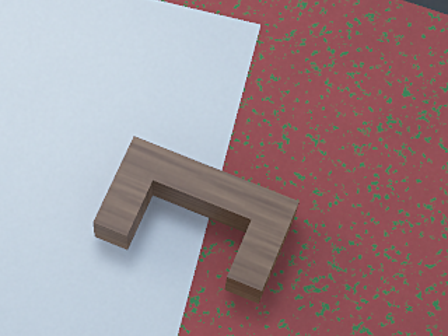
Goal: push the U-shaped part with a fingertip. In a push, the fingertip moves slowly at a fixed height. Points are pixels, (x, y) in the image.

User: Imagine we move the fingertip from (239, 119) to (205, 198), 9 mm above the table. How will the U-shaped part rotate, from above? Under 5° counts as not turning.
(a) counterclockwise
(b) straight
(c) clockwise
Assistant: b
